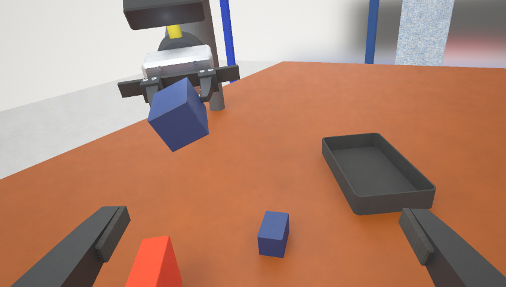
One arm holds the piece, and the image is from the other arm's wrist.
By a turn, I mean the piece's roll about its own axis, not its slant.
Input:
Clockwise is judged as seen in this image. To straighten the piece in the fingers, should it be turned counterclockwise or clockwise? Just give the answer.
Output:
clockwise

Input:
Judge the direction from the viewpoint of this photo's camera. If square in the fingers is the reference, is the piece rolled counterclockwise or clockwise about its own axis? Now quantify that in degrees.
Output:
counterclockwise, 19.0 deg

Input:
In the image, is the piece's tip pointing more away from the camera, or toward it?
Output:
toward

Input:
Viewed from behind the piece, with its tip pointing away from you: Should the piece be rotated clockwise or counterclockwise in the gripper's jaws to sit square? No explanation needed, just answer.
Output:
counterclockwise
